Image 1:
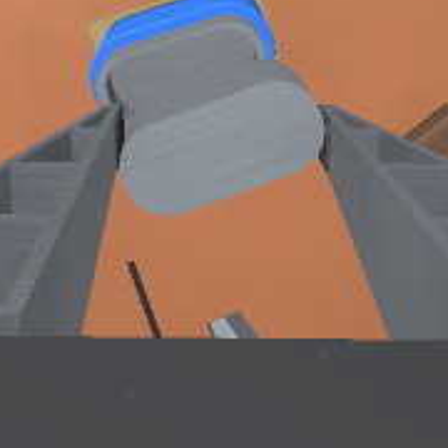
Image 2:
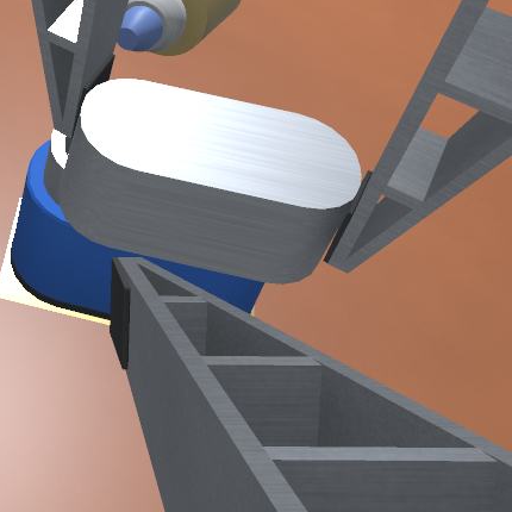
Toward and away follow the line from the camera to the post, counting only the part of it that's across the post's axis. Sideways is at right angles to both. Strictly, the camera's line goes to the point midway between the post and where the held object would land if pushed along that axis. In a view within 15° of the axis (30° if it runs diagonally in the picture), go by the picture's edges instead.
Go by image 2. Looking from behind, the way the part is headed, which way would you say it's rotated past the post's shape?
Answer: Counterclockwise.
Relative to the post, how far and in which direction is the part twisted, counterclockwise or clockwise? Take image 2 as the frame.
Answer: It's twisted 3° counterclockwise.
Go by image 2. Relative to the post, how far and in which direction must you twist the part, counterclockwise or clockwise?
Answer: Twist it 3° clockwise.
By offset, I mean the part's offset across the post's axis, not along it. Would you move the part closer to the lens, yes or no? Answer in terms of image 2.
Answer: No
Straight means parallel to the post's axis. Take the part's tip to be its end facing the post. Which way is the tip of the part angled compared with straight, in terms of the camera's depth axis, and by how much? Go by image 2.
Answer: Toward the camera, 2°
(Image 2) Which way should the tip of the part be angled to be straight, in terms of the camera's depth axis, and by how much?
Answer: Away from the camera, 2°
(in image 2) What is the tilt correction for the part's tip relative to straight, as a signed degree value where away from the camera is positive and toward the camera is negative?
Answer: +2°
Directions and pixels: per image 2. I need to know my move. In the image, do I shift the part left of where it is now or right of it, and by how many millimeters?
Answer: Left of it, 7.9 mm
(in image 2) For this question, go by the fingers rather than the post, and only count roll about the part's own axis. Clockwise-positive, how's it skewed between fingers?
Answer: -21°
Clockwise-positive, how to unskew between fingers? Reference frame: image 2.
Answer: +21°
